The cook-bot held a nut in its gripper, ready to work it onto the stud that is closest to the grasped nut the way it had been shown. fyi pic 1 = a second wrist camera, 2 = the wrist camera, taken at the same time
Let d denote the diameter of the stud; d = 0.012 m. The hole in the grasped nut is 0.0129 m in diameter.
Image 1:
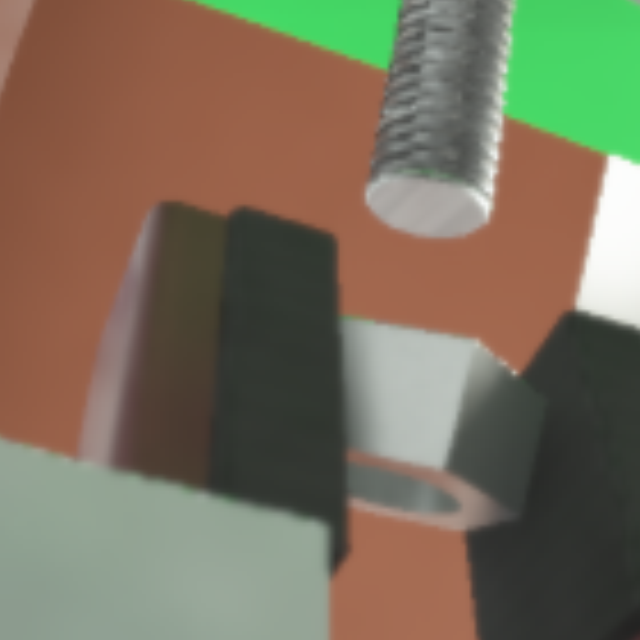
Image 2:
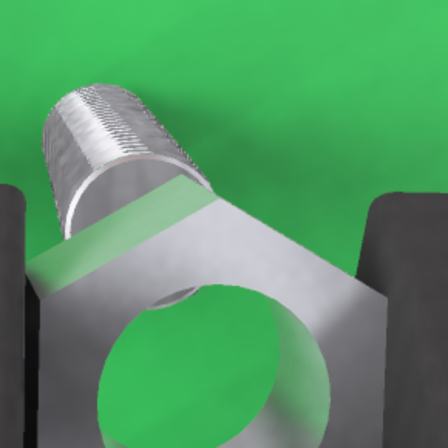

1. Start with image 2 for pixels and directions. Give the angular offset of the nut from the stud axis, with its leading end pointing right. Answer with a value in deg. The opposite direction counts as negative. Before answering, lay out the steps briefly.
Leading end at [176, 354]
10 mm back along its center line: [213, 400]
If it were straight, that would be at [199, 407]
The difference has a component of 14.6 px right
At about 18.38 px/mm, that's 14.6 / 18.38 = 0.8 mm
Its tail end leans asin(0.8 / 10) = 5° that way, so its leading end points left
Final answer: -5
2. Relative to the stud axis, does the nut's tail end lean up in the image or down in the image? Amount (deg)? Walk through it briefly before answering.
Leading end at [176, 354]
10 mm back along its center line: [213, 400]
If it were straight, that would be at [199, 407]
The difference has a component of 6.9 px up in the image
At about 17.88 px/mm, that's 6.9 / 17.88 = 0.4 mm
Its tail end leans asin(0.4 / 10) = 2° that way, so its leading end points down in the image
Final answer: Up, 2 deg
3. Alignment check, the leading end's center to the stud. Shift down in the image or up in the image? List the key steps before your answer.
Leading end at [176, 354], stud at [145, 233]
Gap along the axis ≈ 17.0 mm
Pushed straight on, it lands at [146, 285]
Its miss has a component of 52.5 px down in the image
Scale that way ≈ 13.61 px/mm
Offset = 52.5 / 13.61 = 3.9 mm
Final answer: Up
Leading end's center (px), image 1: [414, 371]
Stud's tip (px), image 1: [427, 209]
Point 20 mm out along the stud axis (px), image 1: [392, 417]
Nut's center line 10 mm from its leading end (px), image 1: [383, 486]
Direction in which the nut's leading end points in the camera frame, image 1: [0.29, -0.85, 0.45]
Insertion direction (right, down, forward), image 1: [0.20, -0.86, 0.47]
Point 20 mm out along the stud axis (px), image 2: [180, 305]
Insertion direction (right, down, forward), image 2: [-0.01, -0.11, 0.99]
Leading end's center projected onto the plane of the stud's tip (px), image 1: [442, 191]
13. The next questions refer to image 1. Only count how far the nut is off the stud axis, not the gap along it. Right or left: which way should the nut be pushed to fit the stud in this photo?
It should be pushed to the left.
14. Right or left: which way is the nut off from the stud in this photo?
It's off to the right.
